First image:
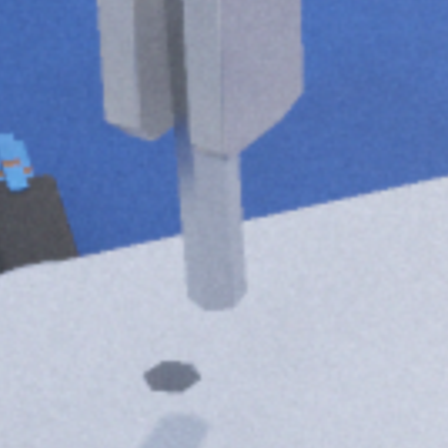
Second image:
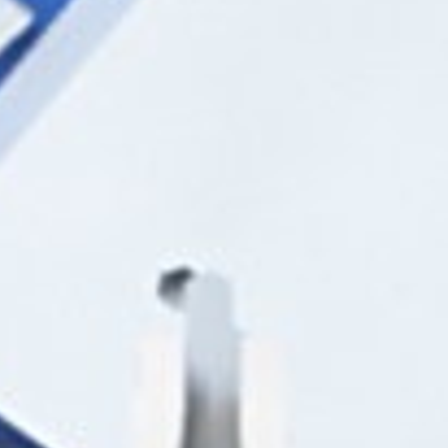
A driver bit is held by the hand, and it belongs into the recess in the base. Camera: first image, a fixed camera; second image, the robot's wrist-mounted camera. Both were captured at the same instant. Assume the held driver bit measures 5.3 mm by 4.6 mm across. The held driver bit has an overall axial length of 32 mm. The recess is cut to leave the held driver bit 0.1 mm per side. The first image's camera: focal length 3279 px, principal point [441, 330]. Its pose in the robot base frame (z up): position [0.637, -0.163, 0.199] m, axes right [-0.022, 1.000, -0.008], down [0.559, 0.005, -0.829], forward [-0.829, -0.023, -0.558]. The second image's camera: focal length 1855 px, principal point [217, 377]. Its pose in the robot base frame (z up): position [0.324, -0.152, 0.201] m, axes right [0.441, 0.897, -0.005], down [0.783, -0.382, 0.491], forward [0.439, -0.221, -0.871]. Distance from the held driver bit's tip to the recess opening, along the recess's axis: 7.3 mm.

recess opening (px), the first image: [172, 376]
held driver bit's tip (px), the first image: [217, 297]
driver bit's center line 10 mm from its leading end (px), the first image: [210, 203]
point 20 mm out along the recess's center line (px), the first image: [159, 184]
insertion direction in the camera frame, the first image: [0.01, 0.83, 0.56]
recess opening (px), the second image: [180, 288]
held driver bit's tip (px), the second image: [210, 291]
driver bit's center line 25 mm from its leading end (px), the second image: [211, 434]
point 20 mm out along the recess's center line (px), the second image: [175, 386]
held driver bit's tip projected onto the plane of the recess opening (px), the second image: [210, 258]
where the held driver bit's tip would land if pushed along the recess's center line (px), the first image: [221, 365]
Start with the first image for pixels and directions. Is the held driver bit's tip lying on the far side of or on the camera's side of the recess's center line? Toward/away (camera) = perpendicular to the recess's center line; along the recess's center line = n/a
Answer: far side
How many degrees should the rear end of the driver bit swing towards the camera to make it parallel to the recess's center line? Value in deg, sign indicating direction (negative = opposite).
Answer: -2.5
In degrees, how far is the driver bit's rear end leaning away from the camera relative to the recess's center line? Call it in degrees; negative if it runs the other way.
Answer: -2.5
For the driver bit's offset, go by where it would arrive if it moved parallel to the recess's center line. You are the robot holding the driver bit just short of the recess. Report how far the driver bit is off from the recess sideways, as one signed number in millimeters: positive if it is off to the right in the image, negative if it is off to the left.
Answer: +4 mm
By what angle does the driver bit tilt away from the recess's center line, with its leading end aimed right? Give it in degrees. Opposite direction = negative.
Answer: 0.8
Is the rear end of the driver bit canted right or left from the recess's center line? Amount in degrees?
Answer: left, 0.8°
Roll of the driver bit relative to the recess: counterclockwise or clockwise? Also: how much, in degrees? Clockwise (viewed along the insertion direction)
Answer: counterclockwise, 16.2°
